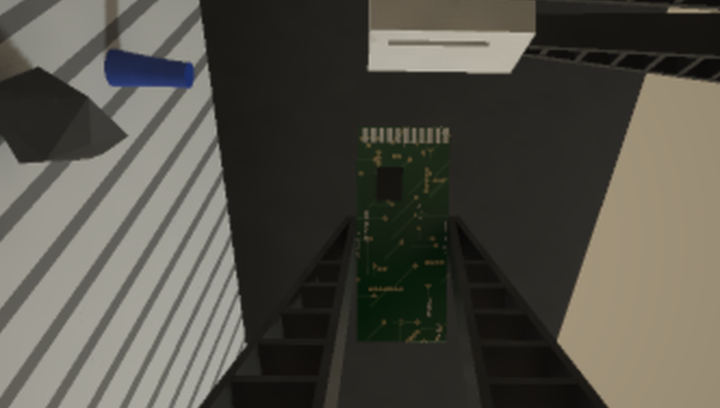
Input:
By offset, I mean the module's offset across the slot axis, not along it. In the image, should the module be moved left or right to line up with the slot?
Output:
Right

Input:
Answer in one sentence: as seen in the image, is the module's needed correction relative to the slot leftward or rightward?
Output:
Its needed correction is rightward.

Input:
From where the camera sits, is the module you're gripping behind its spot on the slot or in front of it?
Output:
Behind

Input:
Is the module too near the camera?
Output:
No

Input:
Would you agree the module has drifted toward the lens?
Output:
No

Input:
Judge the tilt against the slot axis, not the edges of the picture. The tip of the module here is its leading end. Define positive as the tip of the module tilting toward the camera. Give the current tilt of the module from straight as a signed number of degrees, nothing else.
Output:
13

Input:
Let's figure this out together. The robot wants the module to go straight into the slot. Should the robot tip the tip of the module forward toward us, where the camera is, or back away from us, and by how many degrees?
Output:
Back away from us, 13 degrees.
